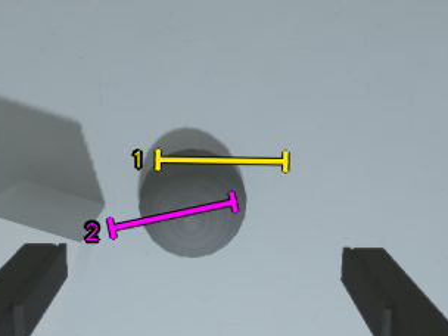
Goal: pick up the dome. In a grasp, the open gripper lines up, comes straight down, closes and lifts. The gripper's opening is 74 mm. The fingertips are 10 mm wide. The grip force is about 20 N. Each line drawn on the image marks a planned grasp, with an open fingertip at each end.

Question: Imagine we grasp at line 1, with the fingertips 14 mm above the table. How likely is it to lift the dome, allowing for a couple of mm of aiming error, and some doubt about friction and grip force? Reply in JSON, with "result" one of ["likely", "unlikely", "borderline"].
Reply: {"result": "unlikely"}
